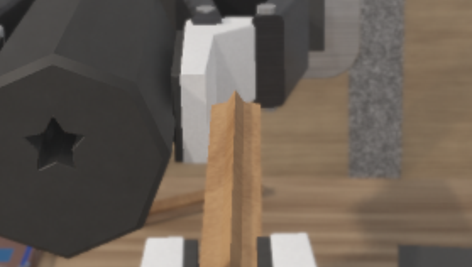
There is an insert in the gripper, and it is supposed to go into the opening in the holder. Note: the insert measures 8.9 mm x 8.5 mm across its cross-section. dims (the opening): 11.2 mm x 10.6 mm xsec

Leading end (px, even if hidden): [236, 110]
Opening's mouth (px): [55, 146]
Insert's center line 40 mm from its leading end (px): [231, 252]
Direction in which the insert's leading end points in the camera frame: [0.02, -0.43, 0.90]
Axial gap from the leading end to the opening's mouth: 3.3 mm
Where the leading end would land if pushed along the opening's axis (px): [235, 103]
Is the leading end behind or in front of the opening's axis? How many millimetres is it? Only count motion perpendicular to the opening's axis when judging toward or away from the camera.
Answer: In front, 14.3 mm
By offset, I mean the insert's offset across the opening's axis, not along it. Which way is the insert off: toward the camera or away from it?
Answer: Toward the camera, 14.3 mm.
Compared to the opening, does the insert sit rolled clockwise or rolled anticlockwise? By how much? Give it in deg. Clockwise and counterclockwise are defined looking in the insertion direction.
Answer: 0°
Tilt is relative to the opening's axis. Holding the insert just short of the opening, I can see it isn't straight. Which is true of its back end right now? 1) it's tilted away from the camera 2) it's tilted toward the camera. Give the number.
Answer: 1
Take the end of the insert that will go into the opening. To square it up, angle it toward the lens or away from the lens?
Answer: Away from the lens
